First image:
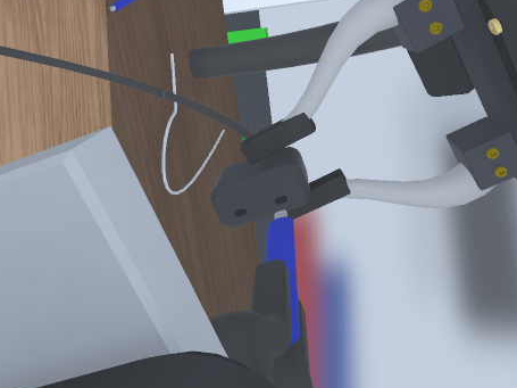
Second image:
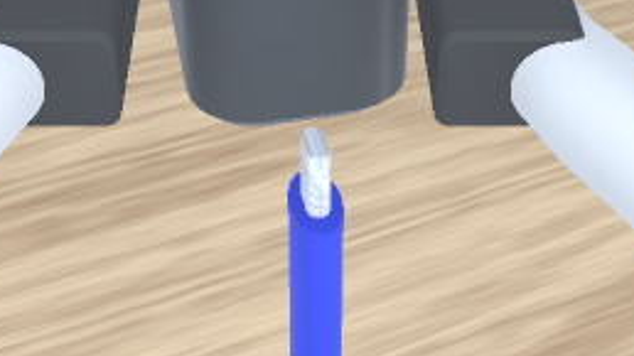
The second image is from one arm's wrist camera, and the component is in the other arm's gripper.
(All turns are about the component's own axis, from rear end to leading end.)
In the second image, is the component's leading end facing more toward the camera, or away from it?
Toward
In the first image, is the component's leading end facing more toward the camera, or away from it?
Away
